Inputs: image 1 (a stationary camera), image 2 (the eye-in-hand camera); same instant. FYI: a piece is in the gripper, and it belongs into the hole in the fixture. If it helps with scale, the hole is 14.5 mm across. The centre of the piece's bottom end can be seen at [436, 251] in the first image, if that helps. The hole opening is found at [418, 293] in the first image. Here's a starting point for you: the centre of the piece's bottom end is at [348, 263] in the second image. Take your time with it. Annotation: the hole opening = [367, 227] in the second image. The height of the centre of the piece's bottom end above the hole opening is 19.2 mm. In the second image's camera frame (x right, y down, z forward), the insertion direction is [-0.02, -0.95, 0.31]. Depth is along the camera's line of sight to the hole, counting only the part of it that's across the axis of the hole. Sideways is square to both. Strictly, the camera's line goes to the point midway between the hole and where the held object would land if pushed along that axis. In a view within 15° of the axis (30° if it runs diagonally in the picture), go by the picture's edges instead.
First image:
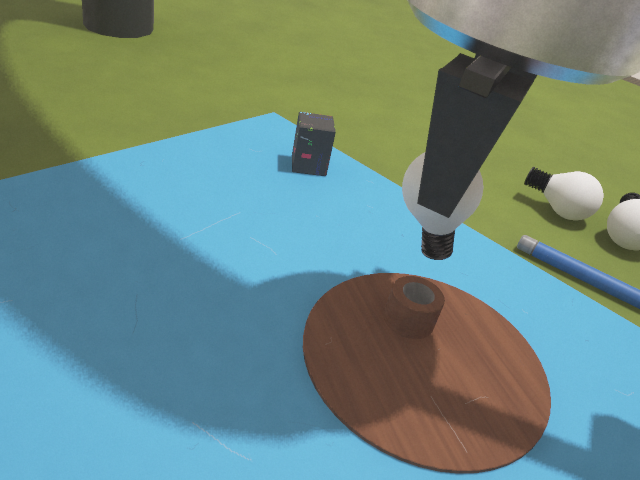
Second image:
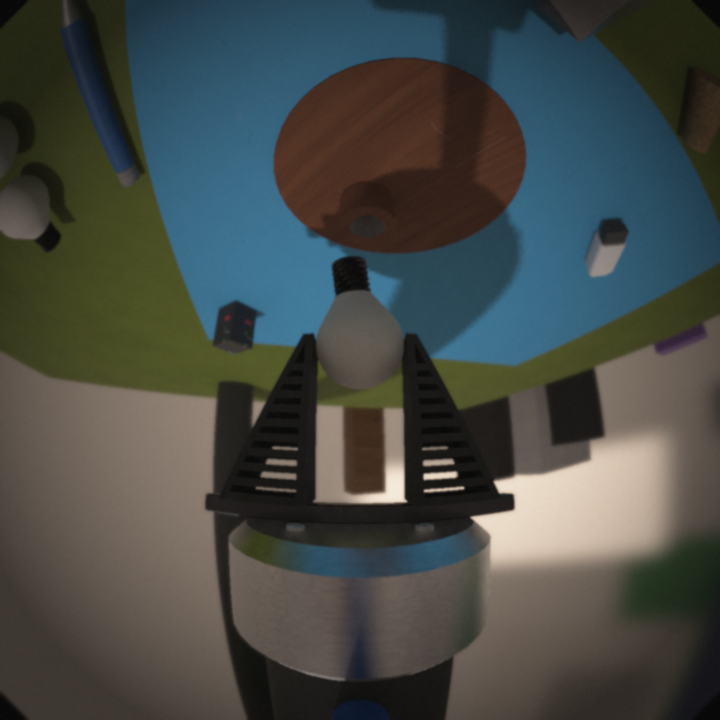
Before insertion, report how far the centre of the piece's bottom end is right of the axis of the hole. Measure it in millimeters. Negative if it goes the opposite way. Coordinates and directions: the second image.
-7.8

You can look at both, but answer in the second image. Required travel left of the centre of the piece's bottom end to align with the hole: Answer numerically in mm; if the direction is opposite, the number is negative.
-7.8

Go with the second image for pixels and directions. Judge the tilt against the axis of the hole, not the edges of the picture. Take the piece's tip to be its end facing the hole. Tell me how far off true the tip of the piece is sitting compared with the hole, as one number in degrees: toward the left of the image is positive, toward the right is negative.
7°

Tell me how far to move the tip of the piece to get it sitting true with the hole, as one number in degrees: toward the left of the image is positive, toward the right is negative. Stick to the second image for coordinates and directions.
-7°

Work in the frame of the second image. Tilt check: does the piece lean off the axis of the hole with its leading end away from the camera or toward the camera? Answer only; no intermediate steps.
Toward

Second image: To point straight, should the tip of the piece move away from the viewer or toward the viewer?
away
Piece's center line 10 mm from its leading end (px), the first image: [438, 232]
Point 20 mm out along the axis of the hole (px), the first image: [431, 258]
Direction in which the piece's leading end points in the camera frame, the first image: [0.07, 0.80, 0.59]
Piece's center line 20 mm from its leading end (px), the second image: [355, 312]
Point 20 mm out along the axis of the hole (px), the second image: [369, 264]
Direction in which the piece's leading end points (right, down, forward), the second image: [-0.13, -0.99, 0.11]
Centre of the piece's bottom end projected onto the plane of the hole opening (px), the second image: [348, 227]
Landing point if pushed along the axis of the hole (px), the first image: [424, 284]
